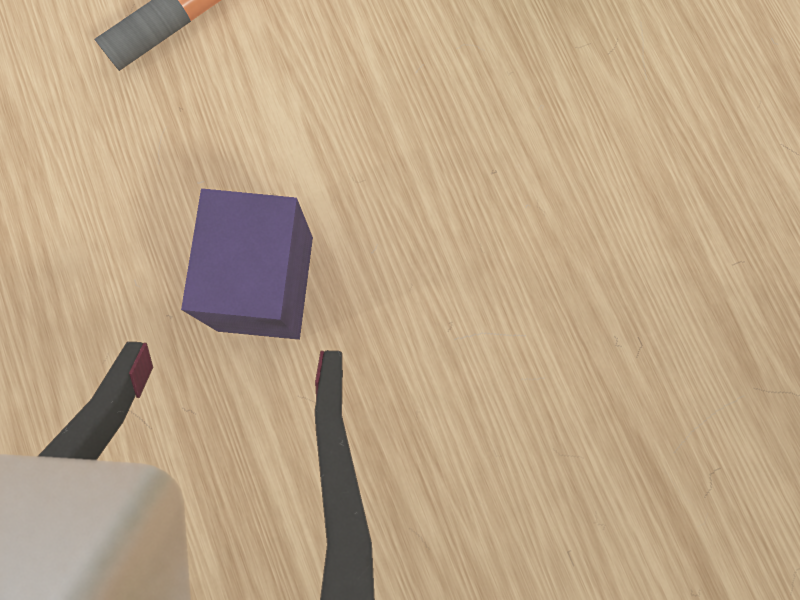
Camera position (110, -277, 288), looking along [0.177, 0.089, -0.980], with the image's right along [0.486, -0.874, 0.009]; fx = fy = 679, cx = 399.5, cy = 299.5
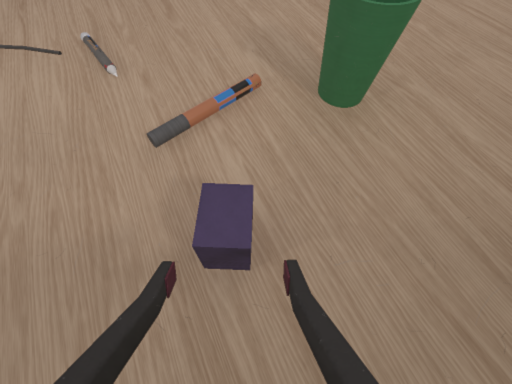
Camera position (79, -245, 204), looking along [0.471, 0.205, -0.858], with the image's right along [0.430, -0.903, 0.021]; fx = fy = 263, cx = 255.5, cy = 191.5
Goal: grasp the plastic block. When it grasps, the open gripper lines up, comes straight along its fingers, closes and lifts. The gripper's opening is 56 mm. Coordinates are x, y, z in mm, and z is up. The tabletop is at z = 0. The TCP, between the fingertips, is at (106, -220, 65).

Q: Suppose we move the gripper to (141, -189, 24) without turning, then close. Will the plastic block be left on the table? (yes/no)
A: no

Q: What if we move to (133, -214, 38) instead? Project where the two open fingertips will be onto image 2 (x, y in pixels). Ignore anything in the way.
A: (201, 240) and (286, 239)

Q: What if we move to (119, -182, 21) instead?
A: (157, 247) and (235, 246)

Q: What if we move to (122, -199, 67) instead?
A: (160, 228) and (260, 227)

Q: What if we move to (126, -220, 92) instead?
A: (186, 217) and (305, 216)

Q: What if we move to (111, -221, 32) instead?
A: (193, 277) and (281, 276)

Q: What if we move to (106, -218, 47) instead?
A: (181, 277) and (277, 275)

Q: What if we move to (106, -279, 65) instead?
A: (281, 325) and (397, 322)
